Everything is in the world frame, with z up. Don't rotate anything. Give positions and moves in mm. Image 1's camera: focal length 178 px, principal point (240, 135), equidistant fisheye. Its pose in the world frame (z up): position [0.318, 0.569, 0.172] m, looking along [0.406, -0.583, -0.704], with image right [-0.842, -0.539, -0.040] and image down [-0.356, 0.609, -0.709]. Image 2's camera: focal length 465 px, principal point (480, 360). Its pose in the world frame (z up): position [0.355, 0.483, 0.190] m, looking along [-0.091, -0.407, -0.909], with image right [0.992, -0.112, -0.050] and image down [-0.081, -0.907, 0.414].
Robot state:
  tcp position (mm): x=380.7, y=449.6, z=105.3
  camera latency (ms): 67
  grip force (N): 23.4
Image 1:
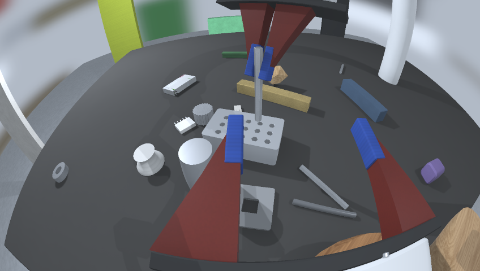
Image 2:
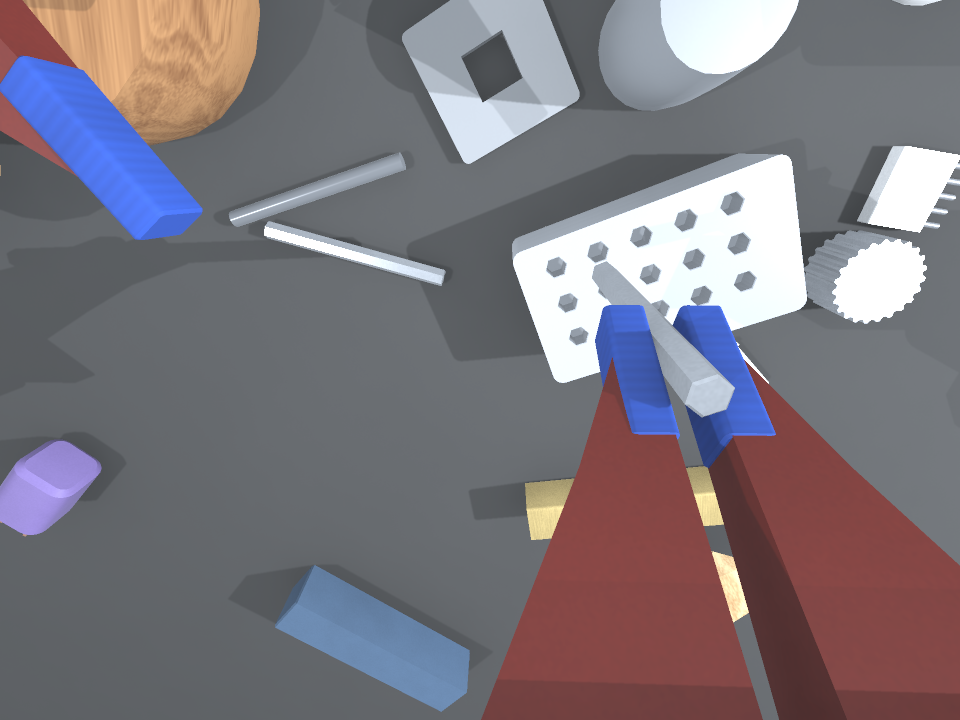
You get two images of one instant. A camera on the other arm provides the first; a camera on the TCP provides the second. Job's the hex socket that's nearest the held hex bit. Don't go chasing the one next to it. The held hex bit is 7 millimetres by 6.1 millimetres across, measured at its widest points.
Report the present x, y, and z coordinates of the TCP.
x=380.7, y=449.6, z=105.3

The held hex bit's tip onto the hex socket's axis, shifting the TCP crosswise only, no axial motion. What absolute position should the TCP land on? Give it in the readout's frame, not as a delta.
x=384.4, y=449.0, z=105.3

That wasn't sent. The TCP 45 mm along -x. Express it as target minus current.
x=-45.0, y=0.0, z=0.0

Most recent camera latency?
67 ms
